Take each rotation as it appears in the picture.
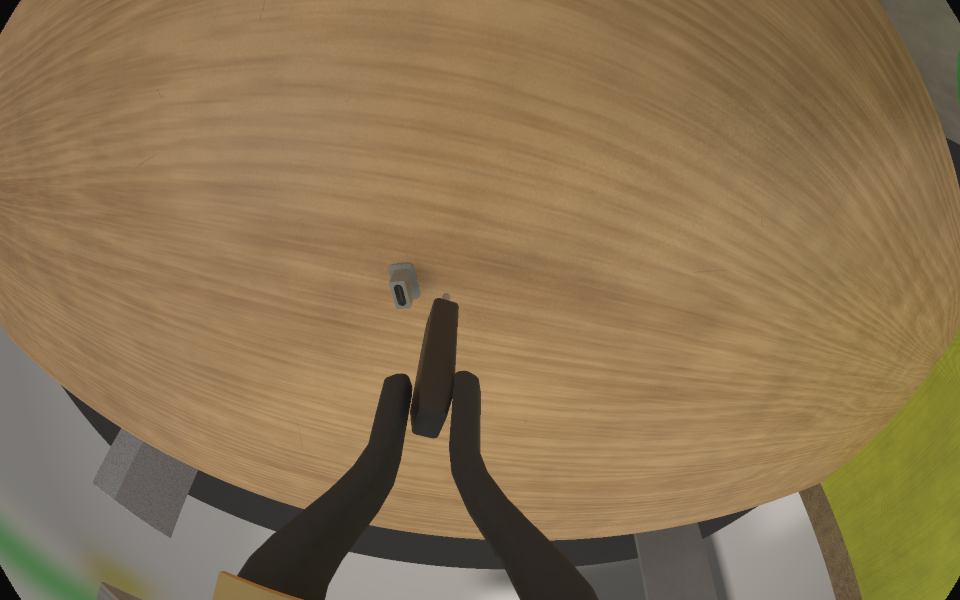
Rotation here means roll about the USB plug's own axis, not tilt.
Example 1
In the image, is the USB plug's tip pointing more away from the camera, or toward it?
away
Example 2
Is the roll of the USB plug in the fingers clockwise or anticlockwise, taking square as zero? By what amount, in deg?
24.9 degrees clockwise
